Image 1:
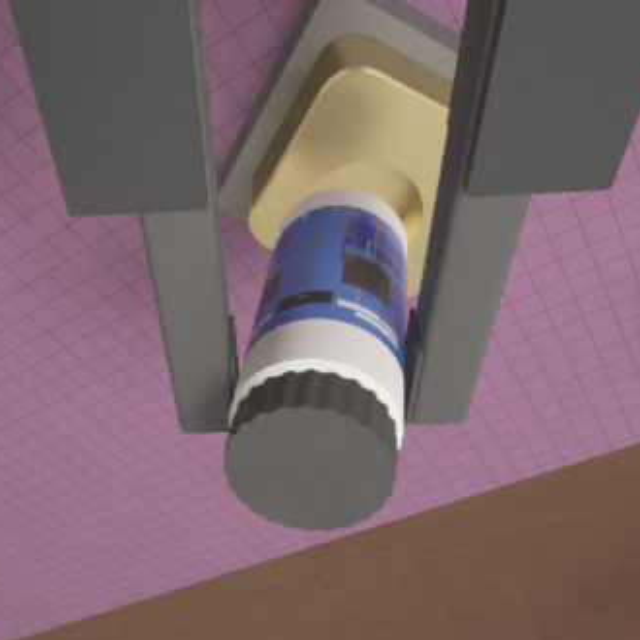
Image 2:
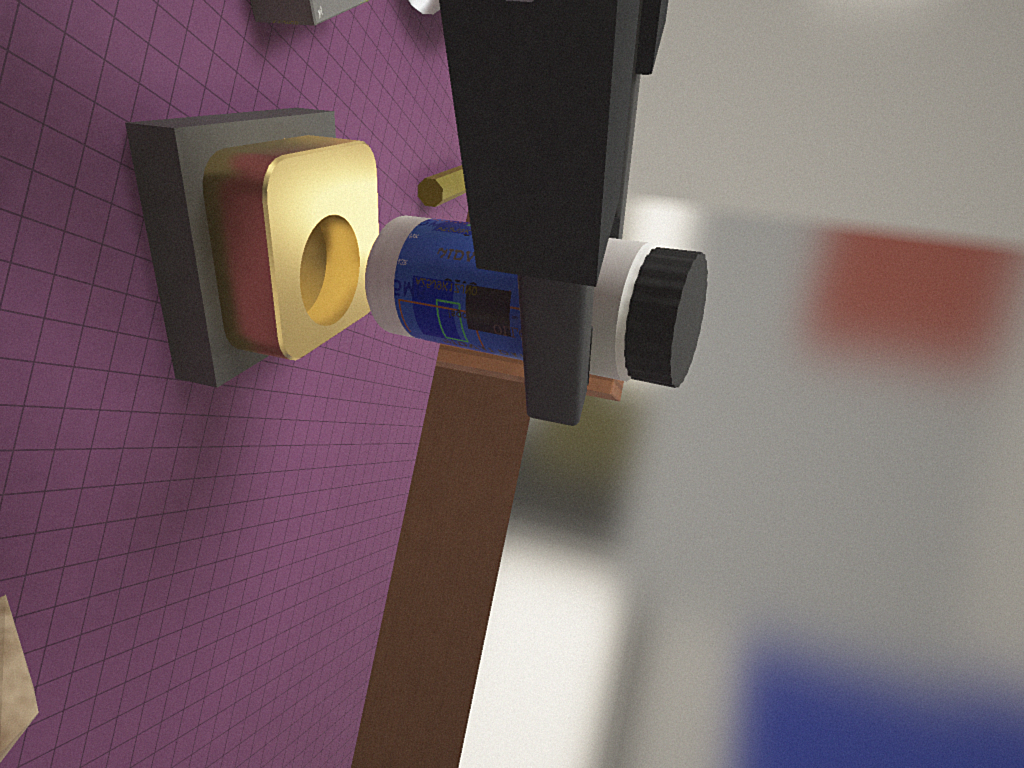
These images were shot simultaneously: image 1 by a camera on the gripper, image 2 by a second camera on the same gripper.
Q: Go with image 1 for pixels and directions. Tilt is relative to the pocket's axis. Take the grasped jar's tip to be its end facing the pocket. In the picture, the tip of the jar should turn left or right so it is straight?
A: left
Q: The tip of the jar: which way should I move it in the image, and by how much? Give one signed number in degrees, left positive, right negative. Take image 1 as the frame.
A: 6.0°
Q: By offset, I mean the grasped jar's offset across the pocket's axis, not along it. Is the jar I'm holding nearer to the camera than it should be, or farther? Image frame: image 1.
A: It's nearer than it should be.
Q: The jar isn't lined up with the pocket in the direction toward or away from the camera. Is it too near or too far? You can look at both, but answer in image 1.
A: Too near
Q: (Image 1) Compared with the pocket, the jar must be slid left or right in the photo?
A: Right
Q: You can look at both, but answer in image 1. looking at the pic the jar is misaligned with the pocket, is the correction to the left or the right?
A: to the right
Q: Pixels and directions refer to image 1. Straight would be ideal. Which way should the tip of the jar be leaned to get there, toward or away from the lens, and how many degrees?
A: Toward the lens, 9.4°
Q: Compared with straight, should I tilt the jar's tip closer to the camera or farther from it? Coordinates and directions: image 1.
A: Closer to the camera.
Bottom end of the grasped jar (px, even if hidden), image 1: (341, 247)
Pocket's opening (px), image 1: (361, 217)
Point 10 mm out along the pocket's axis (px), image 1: (362, 236)
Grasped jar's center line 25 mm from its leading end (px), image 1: (334, 293)
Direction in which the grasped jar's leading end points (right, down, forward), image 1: [0.16, -0.70, 0.70]
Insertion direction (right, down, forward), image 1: [0.03, -0.80, 0.60]
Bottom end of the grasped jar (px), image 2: (398, 275)
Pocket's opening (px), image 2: (332, 271)
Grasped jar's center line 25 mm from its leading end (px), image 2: (464, 285)
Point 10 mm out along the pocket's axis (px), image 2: (356, 275)
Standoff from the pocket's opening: 33.8 mm
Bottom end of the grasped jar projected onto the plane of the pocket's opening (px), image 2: (308, 260)
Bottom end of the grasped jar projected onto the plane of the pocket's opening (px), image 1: (336, 181)
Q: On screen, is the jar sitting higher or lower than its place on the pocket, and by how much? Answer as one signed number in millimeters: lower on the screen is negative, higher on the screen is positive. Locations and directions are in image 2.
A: +2.3 mm
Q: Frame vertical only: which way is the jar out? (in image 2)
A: Toward the top
